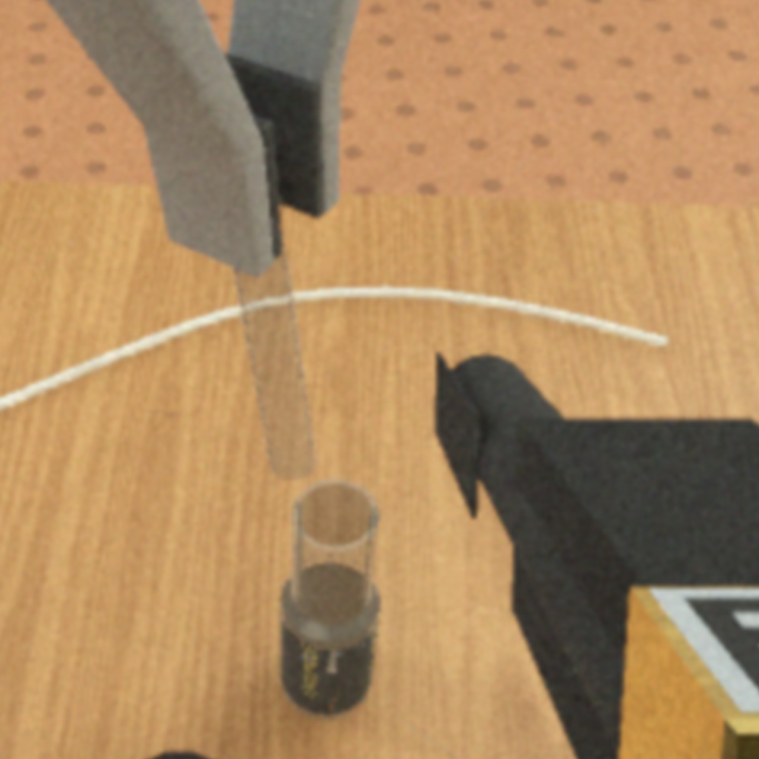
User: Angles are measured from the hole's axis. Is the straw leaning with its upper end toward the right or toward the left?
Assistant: Its upper end is leaning toward the left.
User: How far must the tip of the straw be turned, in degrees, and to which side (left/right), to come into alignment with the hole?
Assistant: 6 degrees, left
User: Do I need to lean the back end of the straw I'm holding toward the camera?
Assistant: Yes.
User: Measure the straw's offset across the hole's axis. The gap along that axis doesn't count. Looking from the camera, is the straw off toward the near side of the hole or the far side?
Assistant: Far side
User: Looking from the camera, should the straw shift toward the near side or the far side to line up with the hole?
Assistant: Near side
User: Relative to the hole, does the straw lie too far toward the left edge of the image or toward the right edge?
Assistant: It lies too far toward the left edge.
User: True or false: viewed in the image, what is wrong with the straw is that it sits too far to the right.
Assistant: False
